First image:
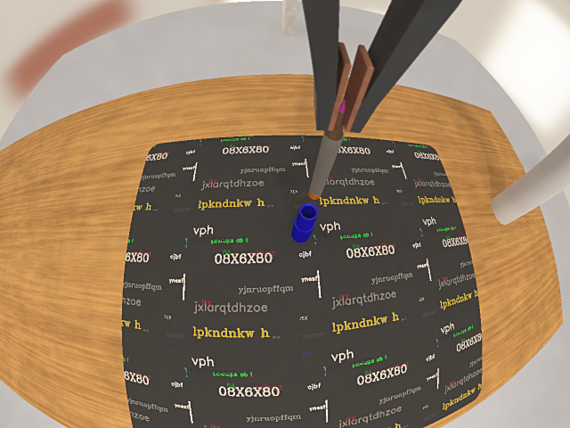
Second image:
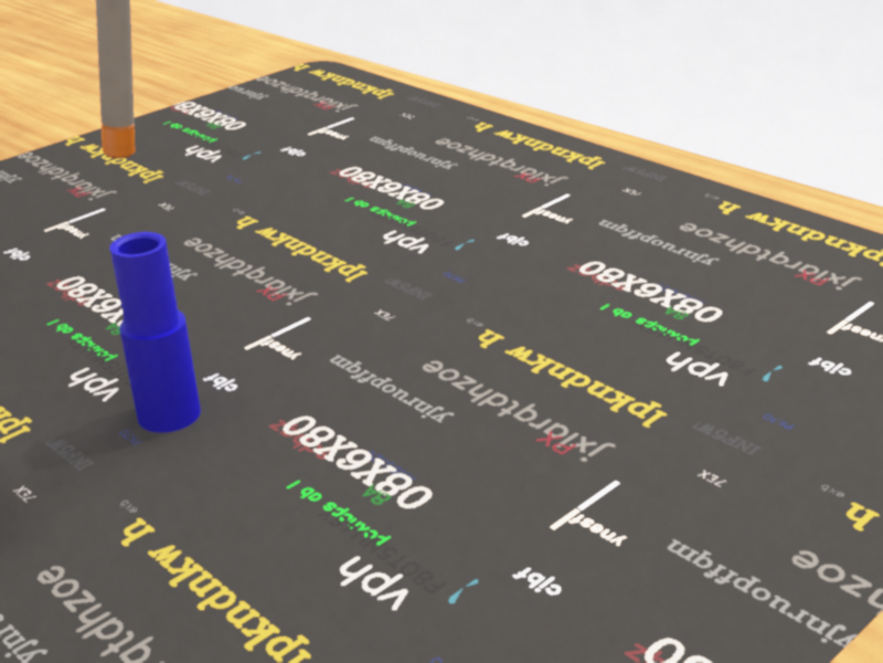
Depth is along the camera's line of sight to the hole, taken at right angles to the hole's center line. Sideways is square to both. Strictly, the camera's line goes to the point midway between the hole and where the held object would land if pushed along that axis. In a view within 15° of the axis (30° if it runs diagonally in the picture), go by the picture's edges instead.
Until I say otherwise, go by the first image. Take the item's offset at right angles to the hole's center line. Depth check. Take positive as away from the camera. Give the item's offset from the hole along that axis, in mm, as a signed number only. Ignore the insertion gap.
+0.8
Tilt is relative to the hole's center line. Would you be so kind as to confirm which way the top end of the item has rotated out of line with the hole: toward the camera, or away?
Toward
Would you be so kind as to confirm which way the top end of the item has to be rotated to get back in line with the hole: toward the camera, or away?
Away
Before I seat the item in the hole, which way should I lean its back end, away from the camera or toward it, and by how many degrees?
Away from the camera, by 7.6 degrees.
